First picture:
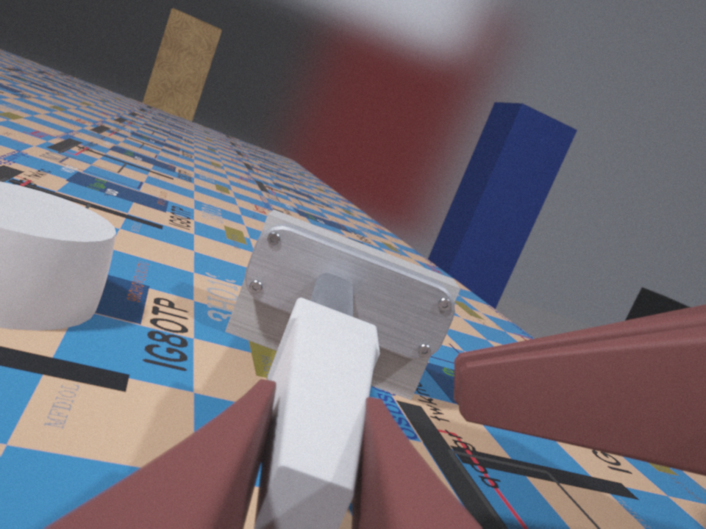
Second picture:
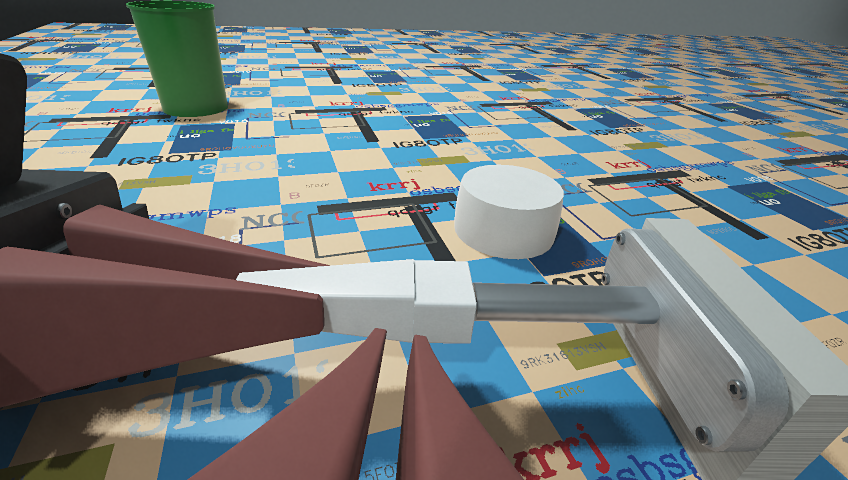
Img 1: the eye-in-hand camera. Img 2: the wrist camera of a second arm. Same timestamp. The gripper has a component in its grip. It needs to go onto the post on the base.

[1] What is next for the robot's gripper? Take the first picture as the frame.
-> It's lined up and straight, so slide it straight on.
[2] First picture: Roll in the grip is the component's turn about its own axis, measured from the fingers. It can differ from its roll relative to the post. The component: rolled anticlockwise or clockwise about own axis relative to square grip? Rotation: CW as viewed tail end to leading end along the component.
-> clockwise
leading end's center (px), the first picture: (326, 339)
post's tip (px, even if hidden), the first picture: (327, 338)
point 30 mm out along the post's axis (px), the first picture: (320, 384)
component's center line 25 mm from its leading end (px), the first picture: (321, 378)
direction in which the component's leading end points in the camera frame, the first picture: [0.00, -0.19, 0.98]
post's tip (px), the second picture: (473, 301)
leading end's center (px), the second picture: (469, 301)
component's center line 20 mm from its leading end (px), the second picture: (405, 300)
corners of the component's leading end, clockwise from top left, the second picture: (467, 260), (477, 305), (470, 345), (462, 298)
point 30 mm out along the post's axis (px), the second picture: (377, 299)
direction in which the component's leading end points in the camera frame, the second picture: [1.00, 0.03, 0.06]
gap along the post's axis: 1.5 mm
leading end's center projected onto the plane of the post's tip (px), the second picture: (473, 301)
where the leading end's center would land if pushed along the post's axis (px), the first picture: (327, 338)
